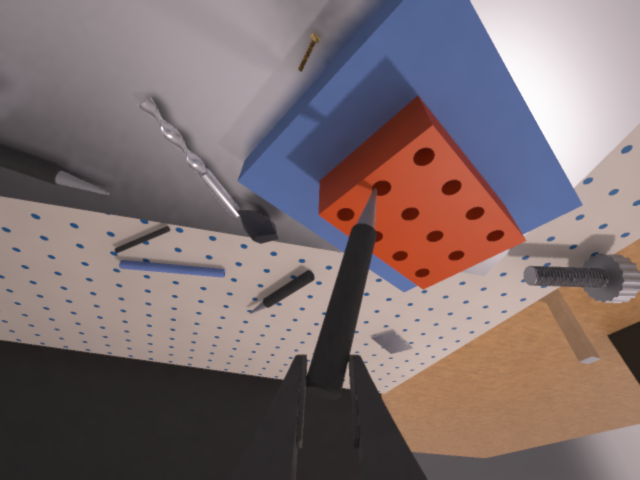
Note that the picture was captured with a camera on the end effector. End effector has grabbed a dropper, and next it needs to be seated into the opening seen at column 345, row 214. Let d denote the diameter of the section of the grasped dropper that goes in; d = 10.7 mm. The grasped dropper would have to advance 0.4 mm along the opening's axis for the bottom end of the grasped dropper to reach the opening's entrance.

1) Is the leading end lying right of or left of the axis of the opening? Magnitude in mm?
right, 19.1 mm

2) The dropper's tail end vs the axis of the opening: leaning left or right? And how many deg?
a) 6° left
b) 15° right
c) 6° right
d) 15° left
d

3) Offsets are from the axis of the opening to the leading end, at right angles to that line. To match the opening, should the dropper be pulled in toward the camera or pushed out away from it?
Pushed out
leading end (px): (375, 190)
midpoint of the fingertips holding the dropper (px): (327, 358)
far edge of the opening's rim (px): (346, 221)
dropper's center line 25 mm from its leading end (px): (367, 219)
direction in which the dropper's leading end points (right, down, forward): [0.26, -0.72, 0.64]
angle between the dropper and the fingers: 22°
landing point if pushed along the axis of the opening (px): (375, 189)
